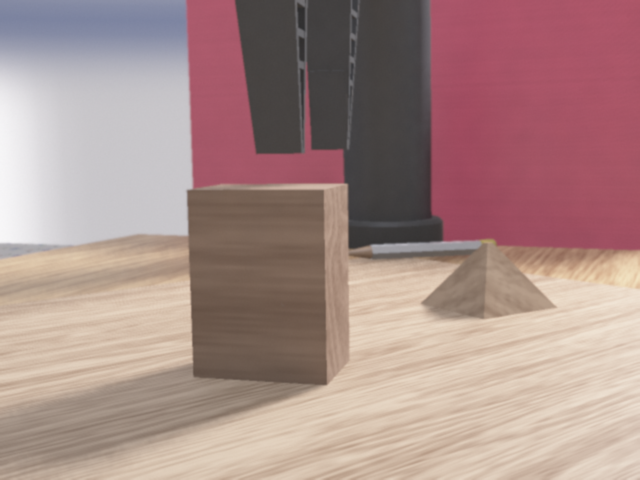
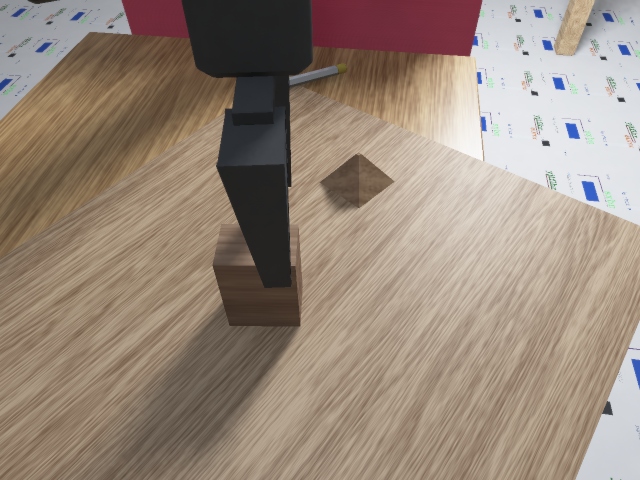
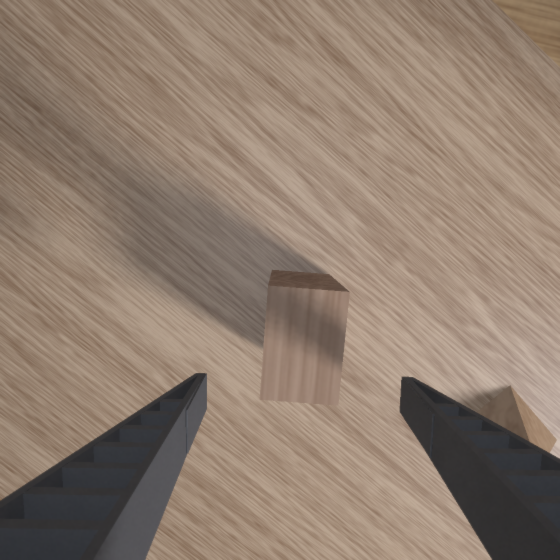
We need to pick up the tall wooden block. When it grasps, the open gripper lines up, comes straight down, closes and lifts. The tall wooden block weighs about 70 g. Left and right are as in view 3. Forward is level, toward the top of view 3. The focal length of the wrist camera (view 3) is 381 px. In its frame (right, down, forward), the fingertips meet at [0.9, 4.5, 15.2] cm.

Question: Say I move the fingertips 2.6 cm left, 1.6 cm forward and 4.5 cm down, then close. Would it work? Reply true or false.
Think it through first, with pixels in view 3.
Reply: Open fingertips: [172, 325] and [323, 327]
Their height above the table: 3.6 cm
Way in: a finger hits the tall wooden block at [333, 329].
Answer: false
